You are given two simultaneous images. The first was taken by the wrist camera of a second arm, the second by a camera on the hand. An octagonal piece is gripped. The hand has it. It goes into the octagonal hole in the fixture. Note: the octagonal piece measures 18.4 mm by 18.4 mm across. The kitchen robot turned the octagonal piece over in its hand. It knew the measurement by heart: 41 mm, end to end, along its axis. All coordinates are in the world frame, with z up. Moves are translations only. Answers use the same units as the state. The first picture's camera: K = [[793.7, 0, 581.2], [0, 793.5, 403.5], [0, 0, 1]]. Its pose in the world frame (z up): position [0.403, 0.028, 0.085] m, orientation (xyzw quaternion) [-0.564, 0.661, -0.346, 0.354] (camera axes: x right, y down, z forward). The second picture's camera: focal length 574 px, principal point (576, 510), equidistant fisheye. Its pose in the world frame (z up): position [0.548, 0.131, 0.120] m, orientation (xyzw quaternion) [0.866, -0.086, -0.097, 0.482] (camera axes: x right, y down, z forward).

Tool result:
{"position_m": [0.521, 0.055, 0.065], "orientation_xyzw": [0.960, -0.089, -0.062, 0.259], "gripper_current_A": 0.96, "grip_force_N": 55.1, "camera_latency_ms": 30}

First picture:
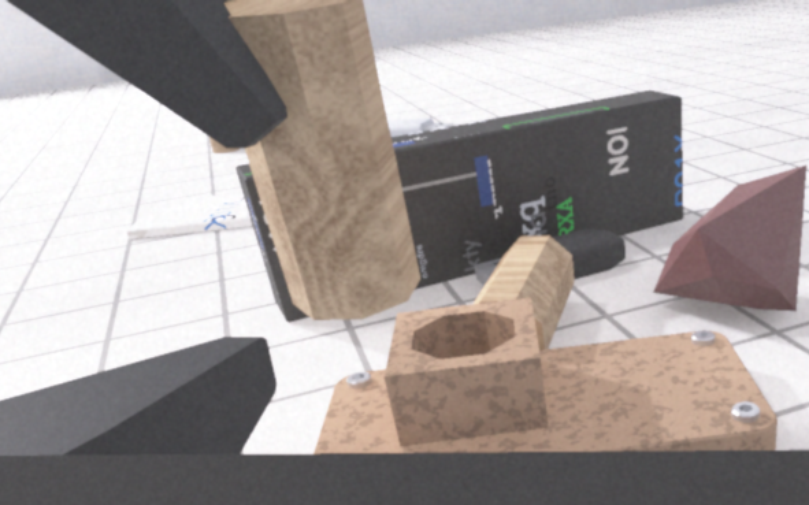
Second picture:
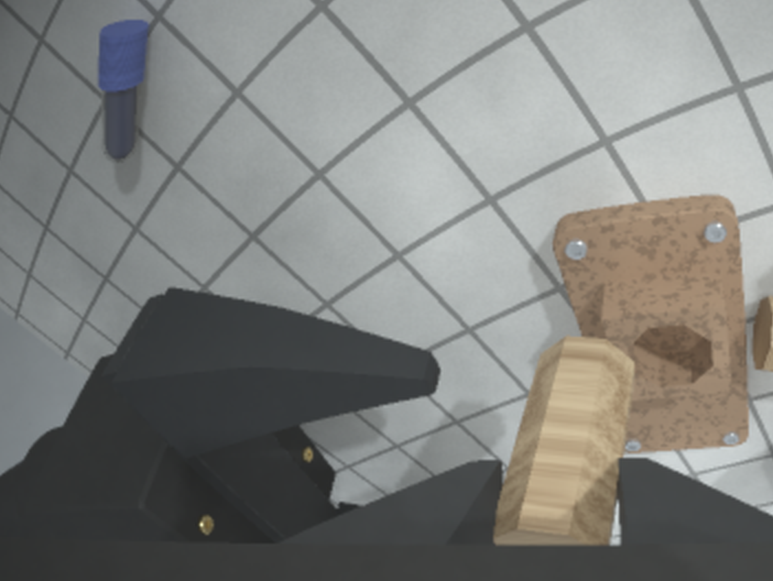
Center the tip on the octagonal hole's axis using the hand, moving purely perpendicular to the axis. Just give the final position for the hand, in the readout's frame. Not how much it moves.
[0.536, 0.041, 0.065]
